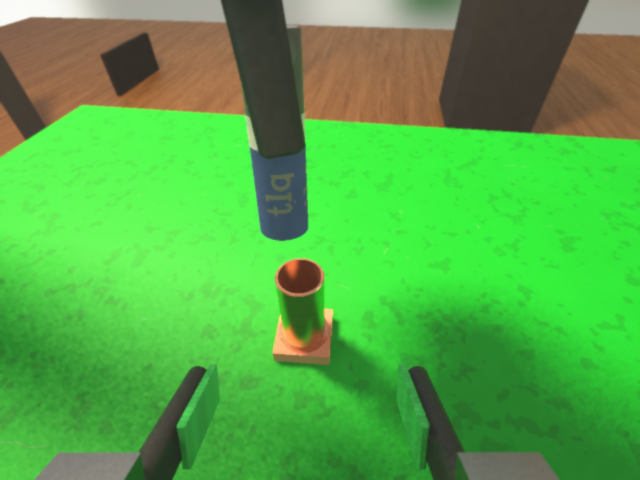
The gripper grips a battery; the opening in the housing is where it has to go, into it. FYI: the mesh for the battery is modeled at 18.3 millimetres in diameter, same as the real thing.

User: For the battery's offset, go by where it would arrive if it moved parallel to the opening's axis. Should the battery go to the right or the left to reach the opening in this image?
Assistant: The right

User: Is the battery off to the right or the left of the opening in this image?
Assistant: The left

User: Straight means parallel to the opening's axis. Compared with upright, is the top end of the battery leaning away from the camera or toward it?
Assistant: away

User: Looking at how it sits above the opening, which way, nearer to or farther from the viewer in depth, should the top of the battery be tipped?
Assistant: Toward the viewer
